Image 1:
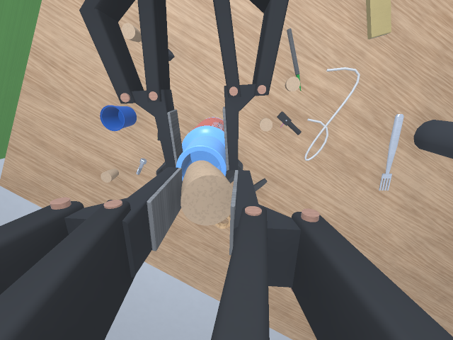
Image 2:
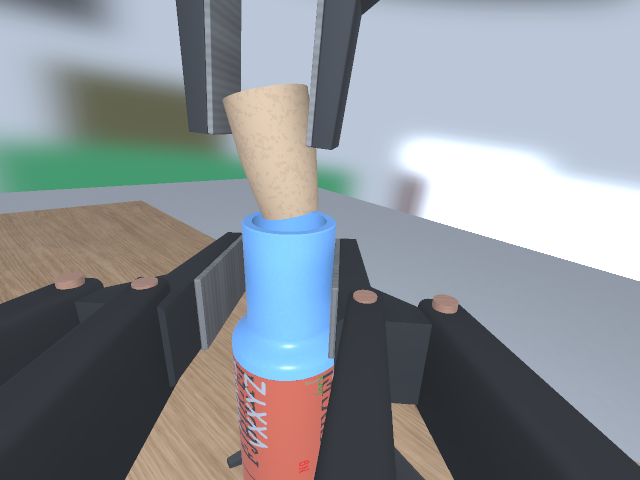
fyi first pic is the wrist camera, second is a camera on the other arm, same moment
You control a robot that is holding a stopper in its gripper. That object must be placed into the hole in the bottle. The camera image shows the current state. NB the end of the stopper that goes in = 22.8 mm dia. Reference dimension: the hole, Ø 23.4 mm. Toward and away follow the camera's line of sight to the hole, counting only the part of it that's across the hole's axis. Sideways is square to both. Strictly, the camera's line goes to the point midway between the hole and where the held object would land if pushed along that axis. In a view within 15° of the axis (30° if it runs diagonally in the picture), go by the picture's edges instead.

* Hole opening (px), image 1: (201, 170)
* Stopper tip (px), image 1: (201, 175)
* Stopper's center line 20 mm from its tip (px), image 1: (205, 188)
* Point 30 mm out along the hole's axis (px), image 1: (193, 190)
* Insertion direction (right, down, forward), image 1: [-0.02, -0.33, 0.94]
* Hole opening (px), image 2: (289, 219)
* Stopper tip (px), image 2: (291, 211)
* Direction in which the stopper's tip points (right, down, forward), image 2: [0.17, 0.93, 0.33]
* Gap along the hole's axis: 0.0021 m
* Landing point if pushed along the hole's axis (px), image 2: (291, 217)
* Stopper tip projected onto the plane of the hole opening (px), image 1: (201, 174)

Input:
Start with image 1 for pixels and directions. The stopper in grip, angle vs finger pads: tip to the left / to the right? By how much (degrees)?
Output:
16° left

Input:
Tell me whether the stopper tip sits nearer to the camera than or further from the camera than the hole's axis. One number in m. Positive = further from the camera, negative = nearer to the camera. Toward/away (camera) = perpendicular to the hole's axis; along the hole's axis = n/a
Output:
+0.0021

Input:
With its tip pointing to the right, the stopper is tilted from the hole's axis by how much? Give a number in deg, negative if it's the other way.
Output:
-12
